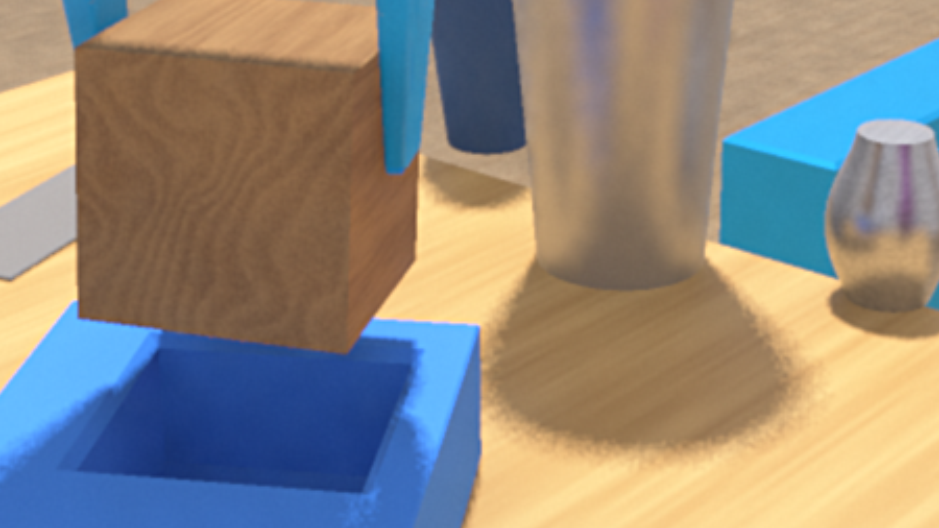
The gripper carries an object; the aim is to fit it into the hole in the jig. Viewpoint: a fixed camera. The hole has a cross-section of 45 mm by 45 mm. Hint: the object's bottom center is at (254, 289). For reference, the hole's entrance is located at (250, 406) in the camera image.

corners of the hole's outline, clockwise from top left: (157, 337), (411, 353), (359, 486), (72, 464)
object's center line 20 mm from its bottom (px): (255, 173)
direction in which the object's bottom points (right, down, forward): [-0.02, 0.97, 0.25]
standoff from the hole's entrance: 14.9 mm
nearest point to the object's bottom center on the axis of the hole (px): (245, 322)
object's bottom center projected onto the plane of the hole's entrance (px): (258, 370)
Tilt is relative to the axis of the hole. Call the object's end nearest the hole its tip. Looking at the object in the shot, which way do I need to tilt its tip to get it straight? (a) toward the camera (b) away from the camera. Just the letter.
b
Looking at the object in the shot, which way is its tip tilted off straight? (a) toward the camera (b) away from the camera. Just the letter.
a
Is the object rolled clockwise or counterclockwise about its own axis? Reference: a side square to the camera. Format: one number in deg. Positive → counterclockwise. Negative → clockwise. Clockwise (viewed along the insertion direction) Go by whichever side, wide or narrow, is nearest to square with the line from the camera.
-18.0
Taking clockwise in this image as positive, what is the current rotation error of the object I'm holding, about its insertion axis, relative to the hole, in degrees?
+3.9°
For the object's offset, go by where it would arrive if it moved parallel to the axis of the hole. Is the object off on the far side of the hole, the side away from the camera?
Yes
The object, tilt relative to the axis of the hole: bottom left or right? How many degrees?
3.4° left
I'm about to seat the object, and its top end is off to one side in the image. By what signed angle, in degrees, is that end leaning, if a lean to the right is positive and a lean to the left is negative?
3.4°
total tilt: 4.8°
